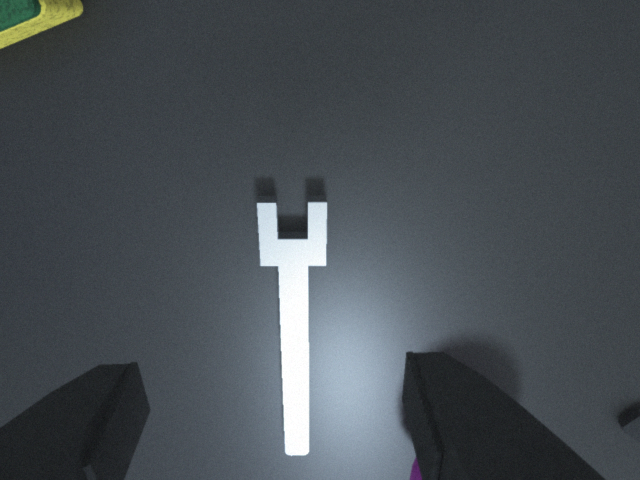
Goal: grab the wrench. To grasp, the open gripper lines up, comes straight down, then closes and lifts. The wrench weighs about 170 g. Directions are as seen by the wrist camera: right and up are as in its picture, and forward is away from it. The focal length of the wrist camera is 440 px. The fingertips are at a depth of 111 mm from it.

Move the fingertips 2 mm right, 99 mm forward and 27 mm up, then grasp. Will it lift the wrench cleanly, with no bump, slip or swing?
Yes

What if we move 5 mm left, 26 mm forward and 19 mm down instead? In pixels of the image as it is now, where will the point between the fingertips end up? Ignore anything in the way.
(267, 414)
